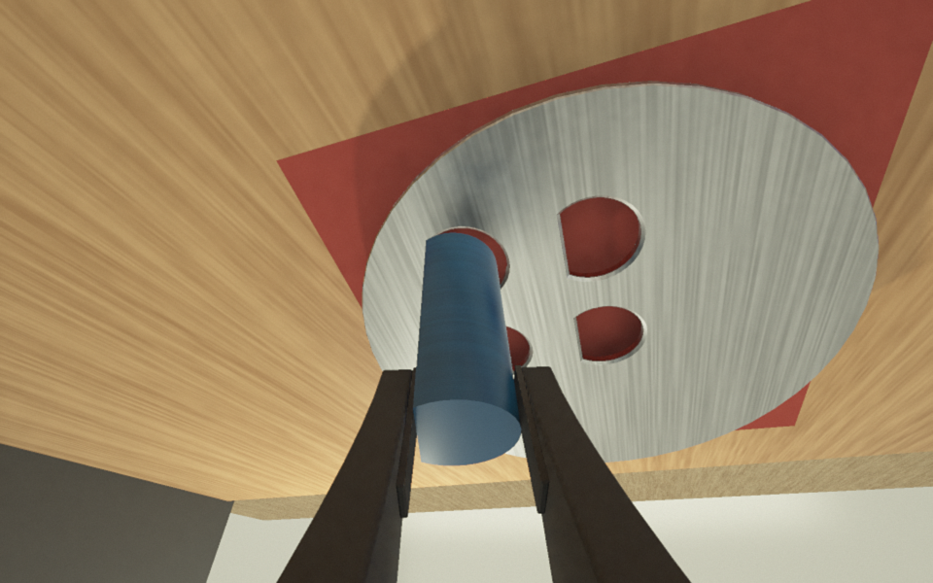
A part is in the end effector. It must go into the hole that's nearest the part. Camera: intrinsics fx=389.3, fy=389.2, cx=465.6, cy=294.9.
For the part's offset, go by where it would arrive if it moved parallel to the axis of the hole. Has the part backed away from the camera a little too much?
No

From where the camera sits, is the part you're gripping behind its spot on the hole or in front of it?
In front

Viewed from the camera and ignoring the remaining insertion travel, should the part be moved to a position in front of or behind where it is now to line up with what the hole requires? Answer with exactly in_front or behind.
behind

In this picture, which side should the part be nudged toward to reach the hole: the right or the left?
It should be nudged toward the right.

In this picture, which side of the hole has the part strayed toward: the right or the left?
It has strayed toward the left.

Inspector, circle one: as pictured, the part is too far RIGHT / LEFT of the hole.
Left

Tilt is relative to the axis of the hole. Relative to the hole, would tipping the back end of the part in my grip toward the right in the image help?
No

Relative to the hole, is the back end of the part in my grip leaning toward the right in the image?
Yes

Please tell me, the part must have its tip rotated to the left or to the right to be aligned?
To the right.

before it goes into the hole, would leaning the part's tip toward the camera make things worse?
yes

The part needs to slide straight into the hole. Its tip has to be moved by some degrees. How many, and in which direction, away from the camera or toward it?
3.0 degrees, away from the camera.

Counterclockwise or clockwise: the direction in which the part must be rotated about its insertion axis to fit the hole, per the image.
counterclockwise

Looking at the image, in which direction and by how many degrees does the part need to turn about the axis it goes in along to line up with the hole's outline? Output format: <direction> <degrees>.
counterclockwise 17.0
